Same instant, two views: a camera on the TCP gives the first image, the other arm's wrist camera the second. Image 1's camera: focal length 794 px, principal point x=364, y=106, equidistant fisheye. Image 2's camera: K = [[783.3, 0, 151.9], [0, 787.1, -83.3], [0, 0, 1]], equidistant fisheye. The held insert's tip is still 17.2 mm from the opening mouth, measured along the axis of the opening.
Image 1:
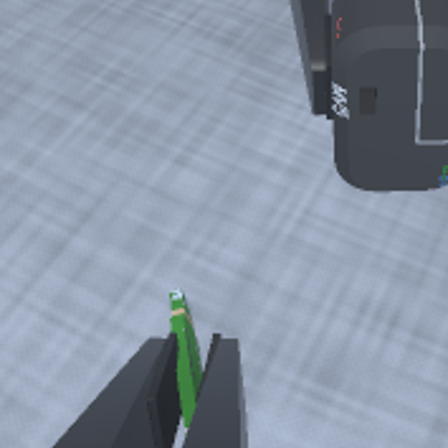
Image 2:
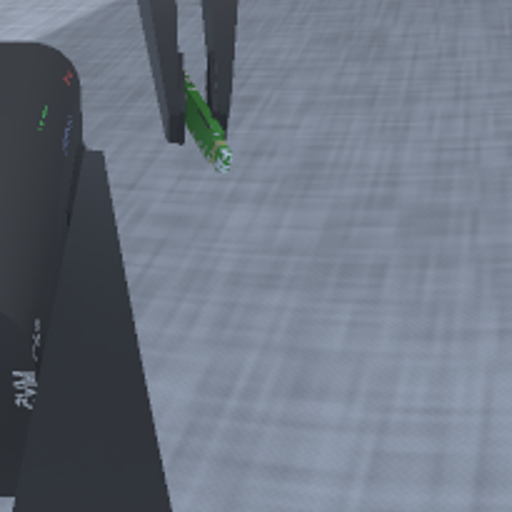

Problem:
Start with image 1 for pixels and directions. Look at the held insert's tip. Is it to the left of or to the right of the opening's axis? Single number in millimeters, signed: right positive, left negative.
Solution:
-24
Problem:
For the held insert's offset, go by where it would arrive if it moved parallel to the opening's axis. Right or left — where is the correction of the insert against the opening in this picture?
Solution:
Right
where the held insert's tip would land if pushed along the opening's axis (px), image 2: x=235, y=224
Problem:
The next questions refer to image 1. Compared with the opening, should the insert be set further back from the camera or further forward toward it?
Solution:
Further forward
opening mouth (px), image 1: x=367, y=101
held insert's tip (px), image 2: x=226, y=165
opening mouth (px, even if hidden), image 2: x=47, y=105
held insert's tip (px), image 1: x=179, y=296
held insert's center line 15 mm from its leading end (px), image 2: x=201, y=124
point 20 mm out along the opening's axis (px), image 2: x=62, y=47
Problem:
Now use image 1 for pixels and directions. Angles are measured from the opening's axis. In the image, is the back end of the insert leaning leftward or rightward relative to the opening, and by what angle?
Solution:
Rightward, 13°
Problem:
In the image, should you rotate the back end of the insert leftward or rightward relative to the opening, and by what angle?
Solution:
Leftward, 13°
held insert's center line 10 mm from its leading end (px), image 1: x=187, y=352
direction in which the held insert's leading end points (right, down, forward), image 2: [0.23, 0.24, -0.94]
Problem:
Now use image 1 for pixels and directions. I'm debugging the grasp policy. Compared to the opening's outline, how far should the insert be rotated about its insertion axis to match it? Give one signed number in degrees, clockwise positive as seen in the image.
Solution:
10°
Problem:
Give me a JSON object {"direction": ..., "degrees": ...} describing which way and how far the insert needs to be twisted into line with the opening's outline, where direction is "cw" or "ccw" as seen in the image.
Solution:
{"direction": "cw", "degrees": 10}
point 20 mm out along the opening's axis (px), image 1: x=373, y=201
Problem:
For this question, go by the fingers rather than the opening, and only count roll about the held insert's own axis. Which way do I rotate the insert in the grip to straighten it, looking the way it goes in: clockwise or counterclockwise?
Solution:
clockwise
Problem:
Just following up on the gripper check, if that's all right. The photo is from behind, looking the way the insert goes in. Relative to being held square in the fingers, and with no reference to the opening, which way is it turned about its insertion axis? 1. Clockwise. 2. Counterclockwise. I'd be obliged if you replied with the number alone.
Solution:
2
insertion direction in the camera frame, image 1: [-0.03, -0.61, 0.79]
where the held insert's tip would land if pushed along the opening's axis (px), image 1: x=194, y=212
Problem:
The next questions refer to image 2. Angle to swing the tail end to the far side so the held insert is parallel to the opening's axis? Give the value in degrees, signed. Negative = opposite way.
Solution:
-1
